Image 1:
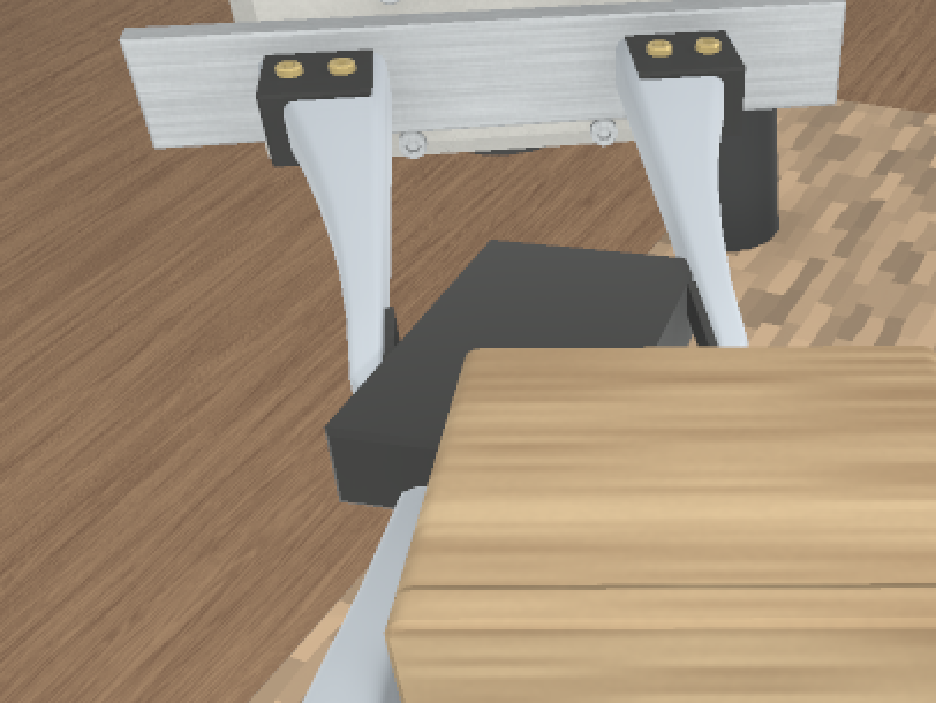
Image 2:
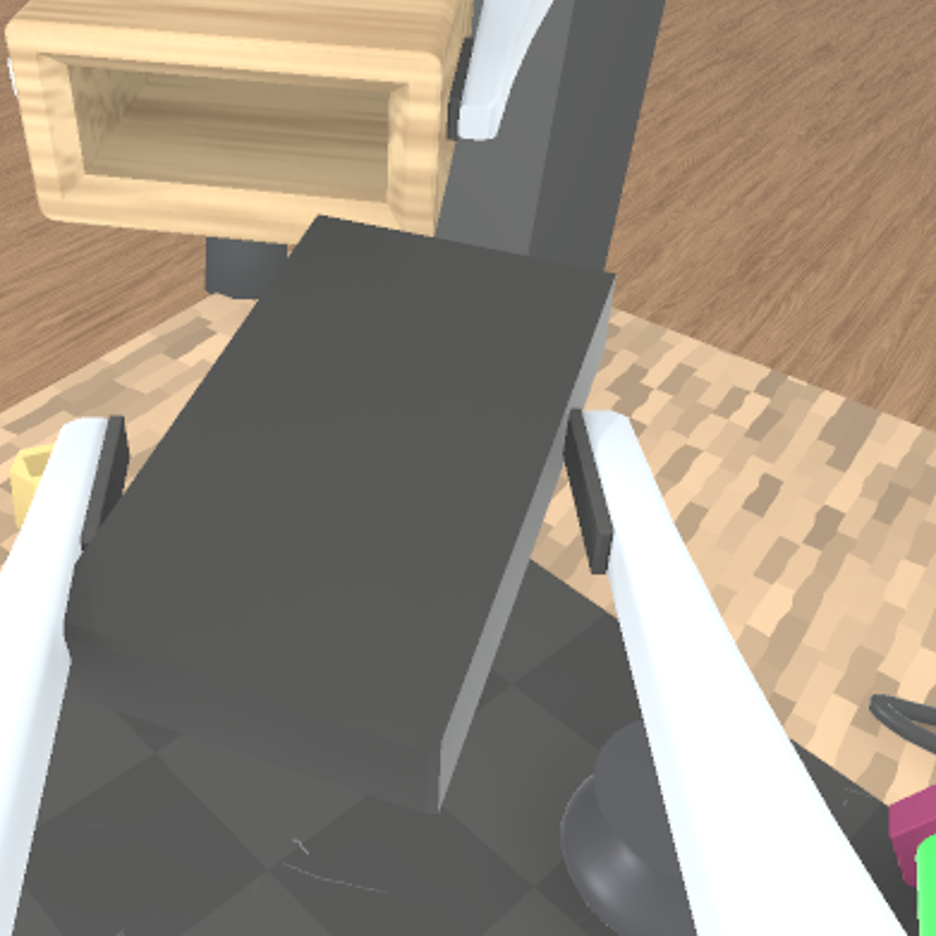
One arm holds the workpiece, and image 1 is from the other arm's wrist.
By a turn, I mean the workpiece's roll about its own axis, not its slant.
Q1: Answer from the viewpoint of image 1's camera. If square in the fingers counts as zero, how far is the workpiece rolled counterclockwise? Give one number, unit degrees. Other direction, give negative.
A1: -1

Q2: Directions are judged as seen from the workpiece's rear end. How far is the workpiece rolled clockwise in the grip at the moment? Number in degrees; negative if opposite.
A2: -1
